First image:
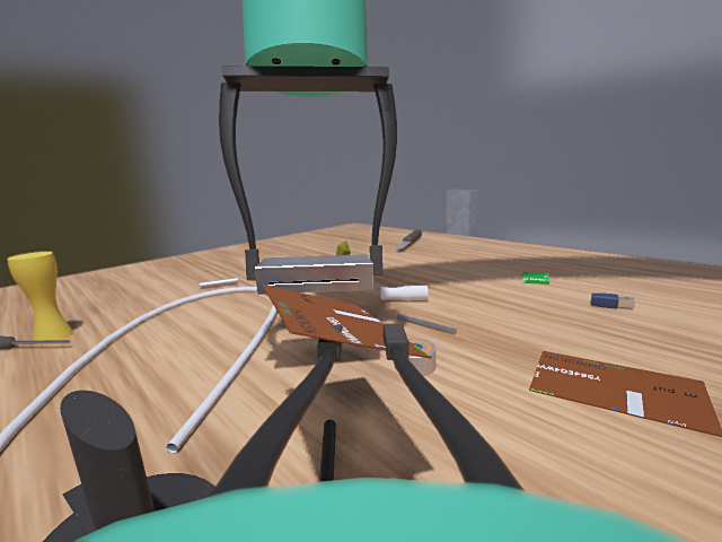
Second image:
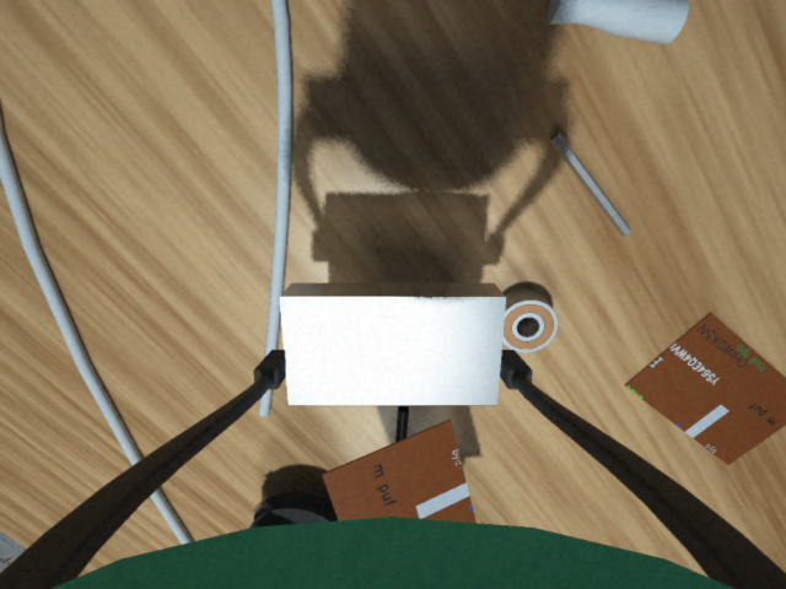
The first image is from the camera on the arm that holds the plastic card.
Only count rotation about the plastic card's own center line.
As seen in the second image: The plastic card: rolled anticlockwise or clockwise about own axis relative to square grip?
anticlockwise

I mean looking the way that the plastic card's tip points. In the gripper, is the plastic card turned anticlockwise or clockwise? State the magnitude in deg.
18° clockwise

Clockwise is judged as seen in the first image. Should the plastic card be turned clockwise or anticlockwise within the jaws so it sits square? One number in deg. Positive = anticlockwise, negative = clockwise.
18

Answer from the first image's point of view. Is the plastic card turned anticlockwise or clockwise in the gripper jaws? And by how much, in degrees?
18° clockwise
